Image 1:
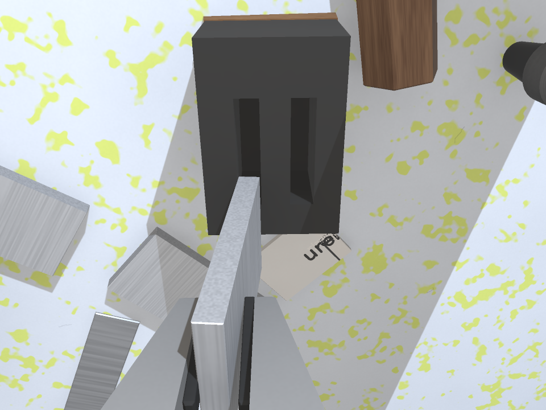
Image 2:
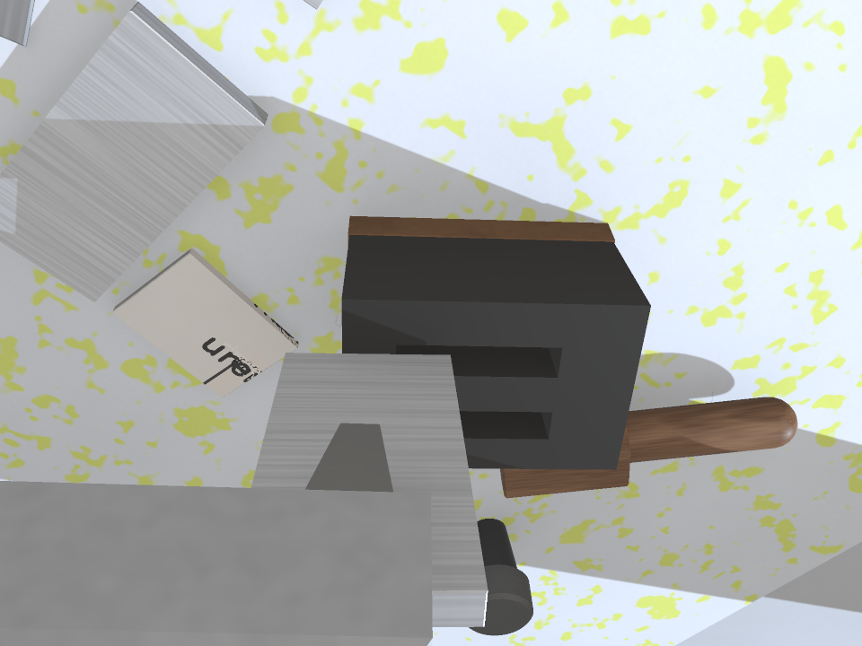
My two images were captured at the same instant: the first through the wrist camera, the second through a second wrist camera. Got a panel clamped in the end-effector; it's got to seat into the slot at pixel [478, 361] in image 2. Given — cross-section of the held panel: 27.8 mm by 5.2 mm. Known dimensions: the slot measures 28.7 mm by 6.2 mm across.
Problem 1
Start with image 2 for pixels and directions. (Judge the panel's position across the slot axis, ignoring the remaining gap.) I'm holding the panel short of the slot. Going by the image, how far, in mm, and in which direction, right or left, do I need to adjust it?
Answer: 19.0 mm, right

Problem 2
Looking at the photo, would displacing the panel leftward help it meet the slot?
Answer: No

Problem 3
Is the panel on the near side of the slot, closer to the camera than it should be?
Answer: Yes

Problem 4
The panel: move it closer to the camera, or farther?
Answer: Farther

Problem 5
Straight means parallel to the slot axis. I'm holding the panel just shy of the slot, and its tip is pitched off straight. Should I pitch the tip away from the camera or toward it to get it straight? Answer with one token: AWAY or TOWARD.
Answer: TOWARD

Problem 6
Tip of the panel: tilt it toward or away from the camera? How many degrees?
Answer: Toward, 4.9°

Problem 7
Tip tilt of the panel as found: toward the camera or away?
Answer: As found, the tip is tilted 4.9° away from the camera.
